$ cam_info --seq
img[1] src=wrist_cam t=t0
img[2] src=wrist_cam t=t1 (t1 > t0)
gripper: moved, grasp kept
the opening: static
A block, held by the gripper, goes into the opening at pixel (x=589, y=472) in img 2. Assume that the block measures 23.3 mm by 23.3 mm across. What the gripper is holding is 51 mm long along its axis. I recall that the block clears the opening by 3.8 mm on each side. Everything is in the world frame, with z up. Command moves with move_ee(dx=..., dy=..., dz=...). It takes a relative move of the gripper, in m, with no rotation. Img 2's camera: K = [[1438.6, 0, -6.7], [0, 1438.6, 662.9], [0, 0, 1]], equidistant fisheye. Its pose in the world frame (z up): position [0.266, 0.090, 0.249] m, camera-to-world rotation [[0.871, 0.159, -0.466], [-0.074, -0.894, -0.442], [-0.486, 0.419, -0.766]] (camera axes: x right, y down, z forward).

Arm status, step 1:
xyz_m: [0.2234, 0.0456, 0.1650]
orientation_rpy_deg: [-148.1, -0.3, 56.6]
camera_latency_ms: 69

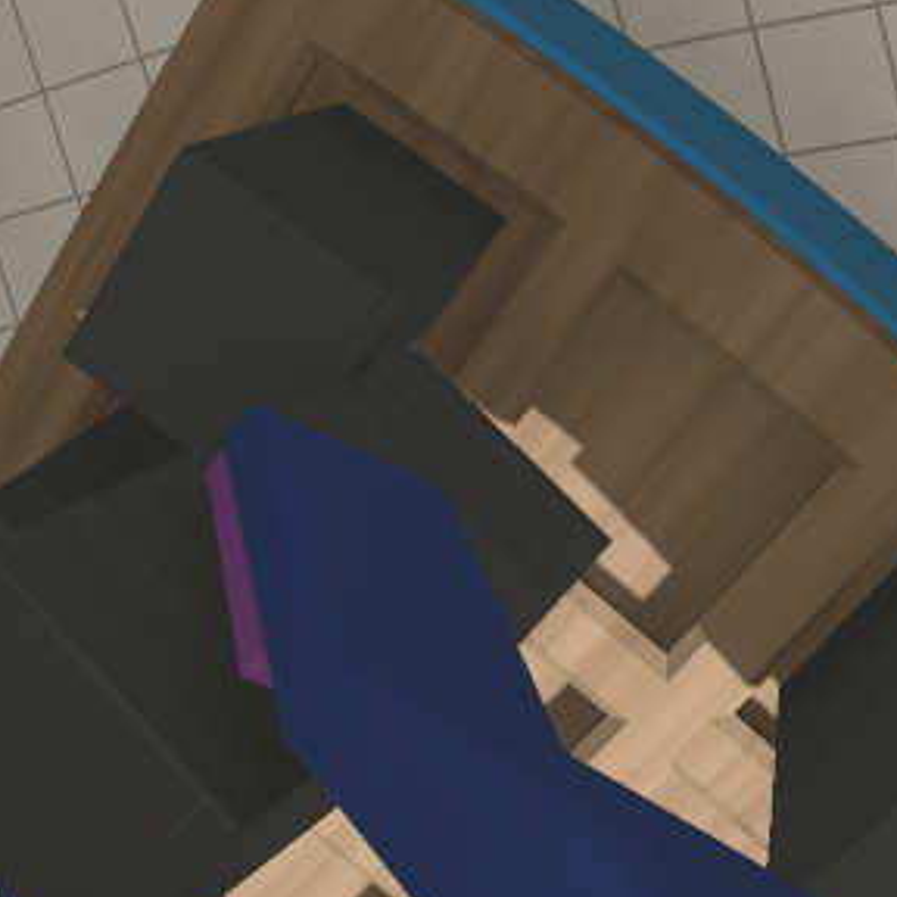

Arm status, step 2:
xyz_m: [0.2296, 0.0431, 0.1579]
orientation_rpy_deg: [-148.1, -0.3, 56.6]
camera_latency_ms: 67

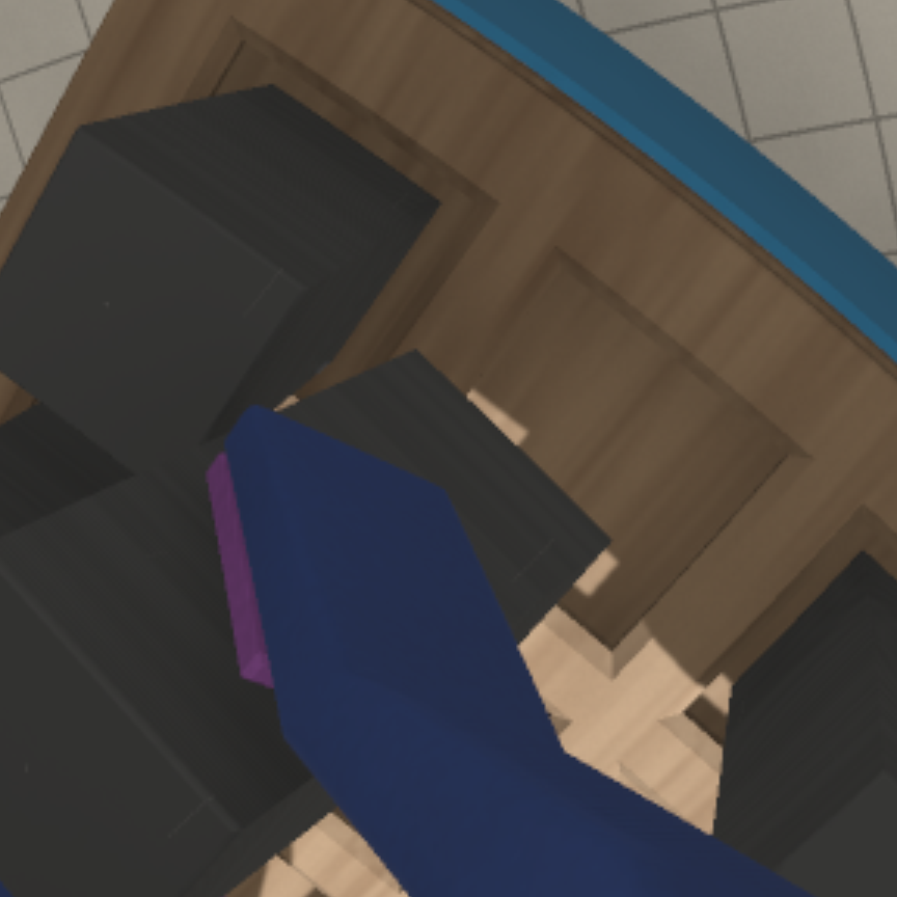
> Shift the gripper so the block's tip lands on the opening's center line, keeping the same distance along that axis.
move_ee(dx=0.0092, dy=-0.0036, dz=0.0000)
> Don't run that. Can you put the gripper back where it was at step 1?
move_ee(dx=-0.0062, dy=0.0025, dz=0.0071)
